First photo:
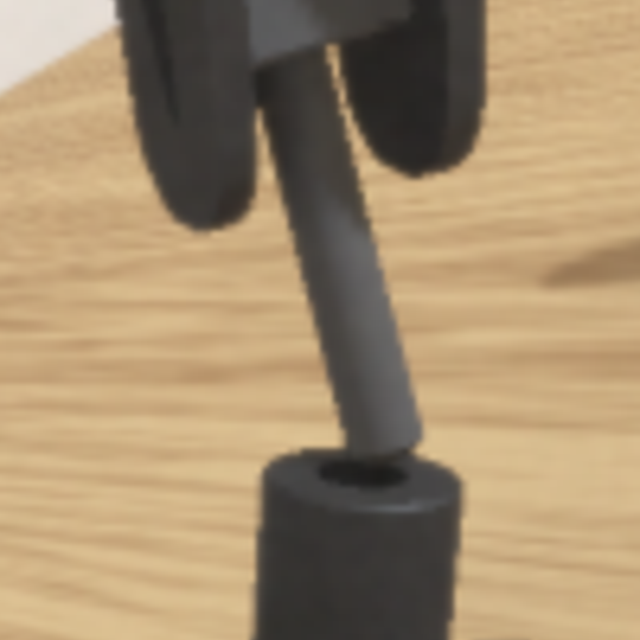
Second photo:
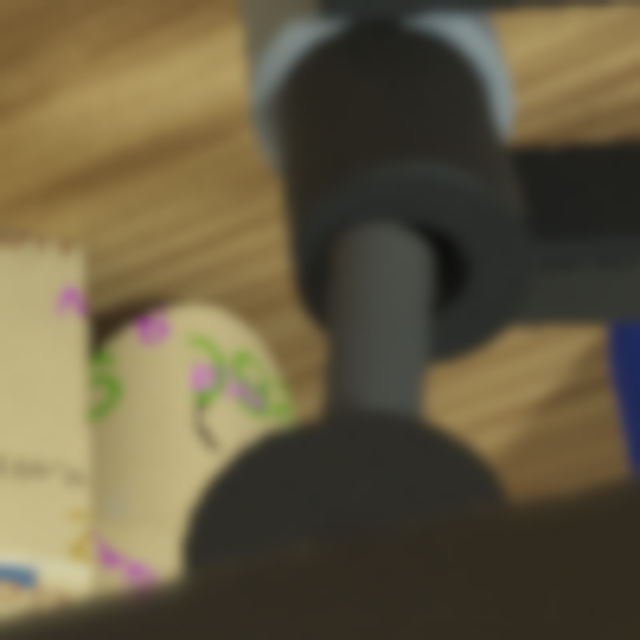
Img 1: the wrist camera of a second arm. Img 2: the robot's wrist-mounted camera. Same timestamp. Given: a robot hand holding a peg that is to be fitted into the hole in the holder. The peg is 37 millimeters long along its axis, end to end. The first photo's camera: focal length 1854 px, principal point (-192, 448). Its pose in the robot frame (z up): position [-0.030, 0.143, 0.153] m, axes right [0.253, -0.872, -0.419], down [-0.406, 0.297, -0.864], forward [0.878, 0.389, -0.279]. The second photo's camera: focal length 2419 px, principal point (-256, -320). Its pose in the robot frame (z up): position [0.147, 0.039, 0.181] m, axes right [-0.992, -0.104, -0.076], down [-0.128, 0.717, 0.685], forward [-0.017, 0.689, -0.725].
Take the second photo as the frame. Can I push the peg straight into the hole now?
Not yet. Swing the peg's tail end 10° right and 15° closer to the camera, pivoting on its tip. Shift the peg 1.4 mm right and 2.6 mm farther from the camera. Then push it straight in.
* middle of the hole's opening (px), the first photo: (362, 474)
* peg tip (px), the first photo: (388, 455)
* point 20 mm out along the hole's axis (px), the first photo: (382, 206)
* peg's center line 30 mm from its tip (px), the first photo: (288, 63)
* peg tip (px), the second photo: (383, 245)
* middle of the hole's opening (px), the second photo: (413, 271)
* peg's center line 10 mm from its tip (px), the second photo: (375, 379)
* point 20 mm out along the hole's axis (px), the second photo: (455, 483)
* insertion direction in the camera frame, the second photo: [0.15, -0.34, 0.93]
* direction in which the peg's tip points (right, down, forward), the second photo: [0.25, -0.58, 0.77]
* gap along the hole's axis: 0.9 mm
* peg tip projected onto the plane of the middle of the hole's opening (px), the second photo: (381, 237)
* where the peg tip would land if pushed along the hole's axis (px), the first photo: (387, 466)
